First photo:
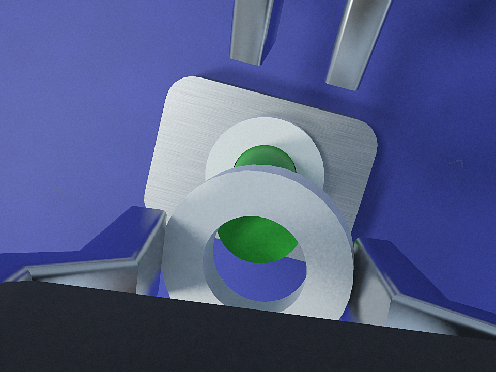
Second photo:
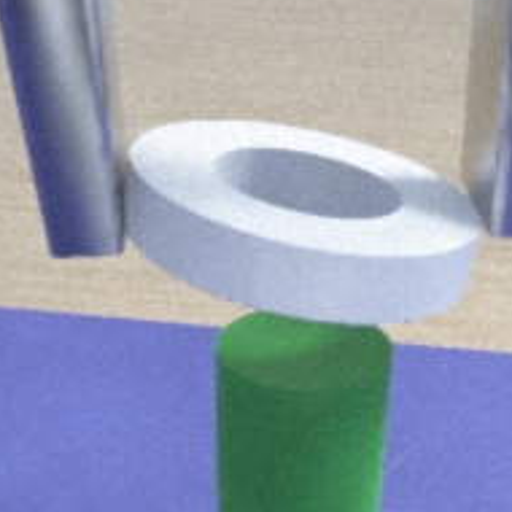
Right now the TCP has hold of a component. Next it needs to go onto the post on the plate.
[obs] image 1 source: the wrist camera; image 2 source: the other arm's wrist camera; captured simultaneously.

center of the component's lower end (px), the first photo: [260, 255]
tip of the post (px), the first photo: [260, 221]
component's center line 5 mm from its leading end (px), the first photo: [256, 262]
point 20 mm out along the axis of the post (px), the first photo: [257, 248]
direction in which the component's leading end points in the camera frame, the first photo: [0.21, -0.20, 0.96]
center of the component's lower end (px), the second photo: [295, 245]
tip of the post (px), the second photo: [304, 345]
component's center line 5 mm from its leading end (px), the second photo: [303, 205]
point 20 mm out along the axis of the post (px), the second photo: [310, 183]
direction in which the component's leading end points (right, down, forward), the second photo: [-0.19, 0.82, 0.55]
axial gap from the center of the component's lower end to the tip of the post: 10.8 mm
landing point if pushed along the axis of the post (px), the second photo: [292, 327]
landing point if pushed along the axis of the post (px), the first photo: [261, 240]
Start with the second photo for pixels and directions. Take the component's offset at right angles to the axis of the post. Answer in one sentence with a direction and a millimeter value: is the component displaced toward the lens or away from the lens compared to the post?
It is displaced 4.5 mm away from the lens.
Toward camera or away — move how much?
4.5 mm toward the camera.
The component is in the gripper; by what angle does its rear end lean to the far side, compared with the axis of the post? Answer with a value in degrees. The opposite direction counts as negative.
2
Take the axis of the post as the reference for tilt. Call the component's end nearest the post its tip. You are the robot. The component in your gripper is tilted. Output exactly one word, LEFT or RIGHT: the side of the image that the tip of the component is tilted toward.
LEFT
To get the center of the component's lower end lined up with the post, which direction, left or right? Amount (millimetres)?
right, 1.5 mm
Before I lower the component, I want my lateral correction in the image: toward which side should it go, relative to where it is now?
The right.
